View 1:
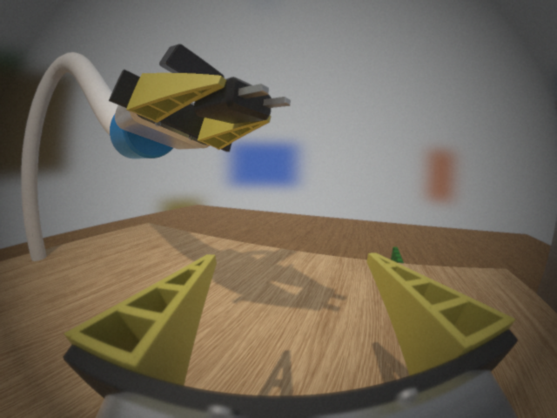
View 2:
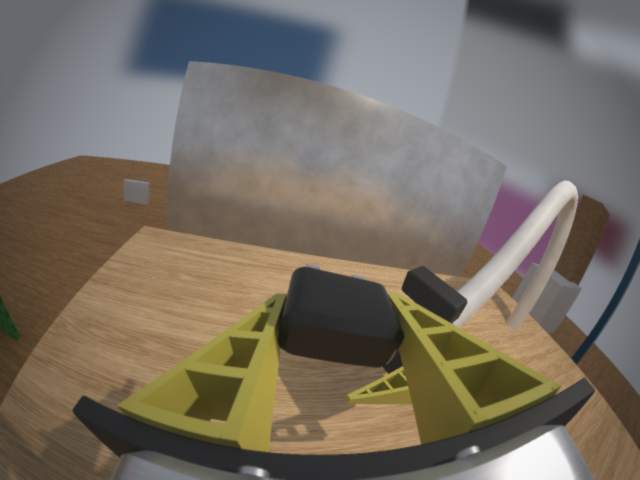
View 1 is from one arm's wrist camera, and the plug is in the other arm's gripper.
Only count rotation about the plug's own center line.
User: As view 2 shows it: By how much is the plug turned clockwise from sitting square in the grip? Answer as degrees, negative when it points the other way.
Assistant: 15
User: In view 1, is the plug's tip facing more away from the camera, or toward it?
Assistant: toward
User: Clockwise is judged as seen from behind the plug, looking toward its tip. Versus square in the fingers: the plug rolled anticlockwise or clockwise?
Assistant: clockwise
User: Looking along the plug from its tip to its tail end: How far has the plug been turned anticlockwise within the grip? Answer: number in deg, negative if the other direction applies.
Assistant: 15
